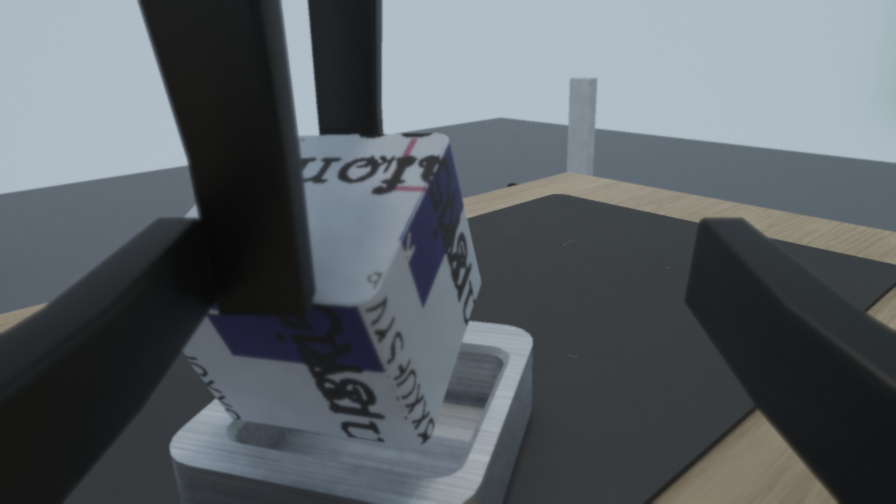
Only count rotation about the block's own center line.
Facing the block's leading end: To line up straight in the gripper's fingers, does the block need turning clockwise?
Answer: Yes
